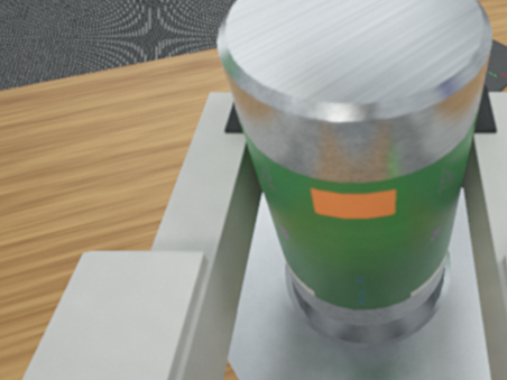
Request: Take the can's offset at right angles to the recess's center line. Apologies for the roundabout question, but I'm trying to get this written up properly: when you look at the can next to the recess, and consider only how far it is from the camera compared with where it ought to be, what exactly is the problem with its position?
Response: It's too close to the camera

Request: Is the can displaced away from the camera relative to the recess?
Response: No

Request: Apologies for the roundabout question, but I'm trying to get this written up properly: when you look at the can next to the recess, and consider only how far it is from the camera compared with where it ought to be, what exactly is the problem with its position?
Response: It's too close to the camera
